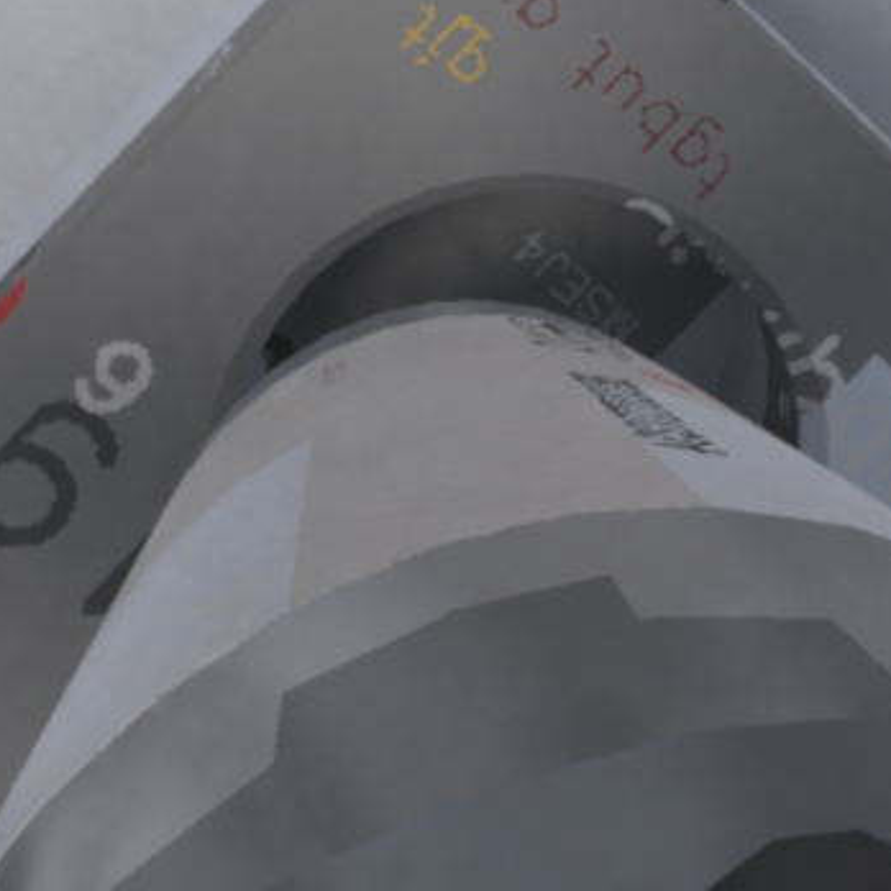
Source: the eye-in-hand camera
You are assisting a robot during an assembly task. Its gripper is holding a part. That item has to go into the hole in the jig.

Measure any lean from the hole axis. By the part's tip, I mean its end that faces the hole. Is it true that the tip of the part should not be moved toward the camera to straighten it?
No
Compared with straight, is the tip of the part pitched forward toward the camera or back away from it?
The tip is pitched back away from the camera.
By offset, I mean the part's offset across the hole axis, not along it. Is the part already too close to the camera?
No
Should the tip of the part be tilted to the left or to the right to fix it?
The tip should be tilted to the right.
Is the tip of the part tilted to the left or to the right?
The tip is tilted to the left.
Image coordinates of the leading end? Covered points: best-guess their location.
[461, 618]
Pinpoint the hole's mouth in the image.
[522, 475]
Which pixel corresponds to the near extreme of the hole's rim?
[495, 199]
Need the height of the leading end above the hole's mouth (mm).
14 mm
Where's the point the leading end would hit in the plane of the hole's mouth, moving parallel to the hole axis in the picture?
[455, 522]
